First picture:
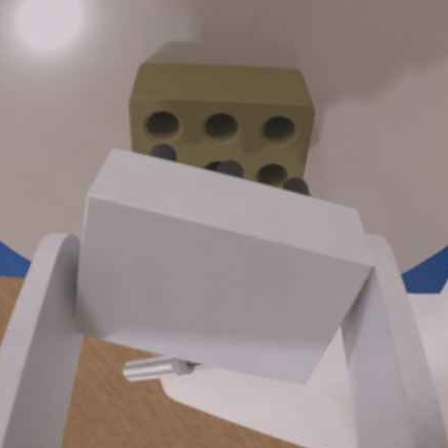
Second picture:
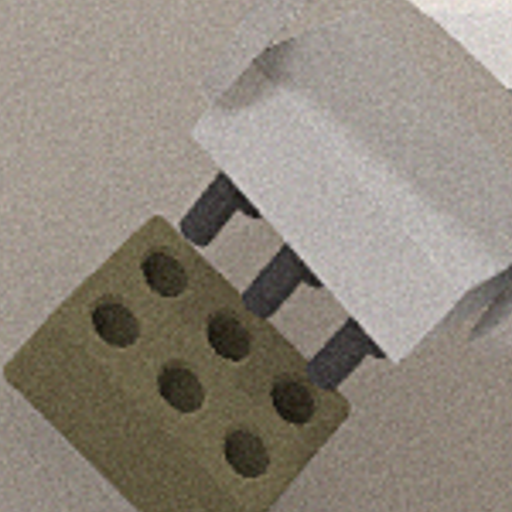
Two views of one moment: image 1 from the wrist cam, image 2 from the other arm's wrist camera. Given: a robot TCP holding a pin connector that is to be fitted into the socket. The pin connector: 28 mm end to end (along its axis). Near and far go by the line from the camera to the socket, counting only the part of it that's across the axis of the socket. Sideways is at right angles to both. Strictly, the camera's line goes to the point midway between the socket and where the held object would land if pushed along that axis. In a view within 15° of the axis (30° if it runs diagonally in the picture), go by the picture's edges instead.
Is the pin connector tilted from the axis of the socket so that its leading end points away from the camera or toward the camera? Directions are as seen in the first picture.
Away

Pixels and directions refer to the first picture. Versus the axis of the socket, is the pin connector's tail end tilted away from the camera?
No

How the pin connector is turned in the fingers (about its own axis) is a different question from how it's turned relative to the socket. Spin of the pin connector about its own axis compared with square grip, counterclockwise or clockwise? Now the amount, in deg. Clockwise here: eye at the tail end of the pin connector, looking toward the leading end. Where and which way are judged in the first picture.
Clockwise, 14 deg

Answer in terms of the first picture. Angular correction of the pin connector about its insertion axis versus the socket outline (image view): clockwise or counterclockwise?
counterclockwise

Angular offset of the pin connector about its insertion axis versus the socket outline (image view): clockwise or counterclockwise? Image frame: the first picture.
clockwise

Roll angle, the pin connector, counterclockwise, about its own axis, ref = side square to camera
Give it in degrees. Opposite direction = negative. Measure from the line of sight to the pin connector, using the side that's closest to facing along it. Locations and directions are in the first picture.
-10
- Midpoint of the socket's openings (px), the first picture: (219, 153)
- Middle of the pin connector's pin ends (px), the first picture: (221, 200)
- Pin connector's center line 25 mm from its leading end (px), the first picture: (212, 290)
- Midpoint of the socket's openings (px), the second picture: (207, 361)
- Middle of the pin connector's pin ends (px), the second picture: (284, 288)
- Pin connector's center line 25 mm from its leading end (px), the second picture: (397, 160)
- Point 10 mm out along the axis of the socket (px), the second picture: (244, 326)
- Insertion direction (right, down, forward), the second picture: [-0.43, 0.40, 0.81]
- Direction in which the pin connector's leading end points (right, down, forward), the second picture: [-0.47, 0.54, 0.69]
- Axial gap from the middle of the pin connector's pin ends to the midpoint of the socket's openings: 18 mm
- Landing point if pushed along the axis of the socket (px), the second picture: (215, 352)
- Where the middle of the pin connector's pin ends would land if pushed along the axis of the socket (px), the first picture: (220, 145)
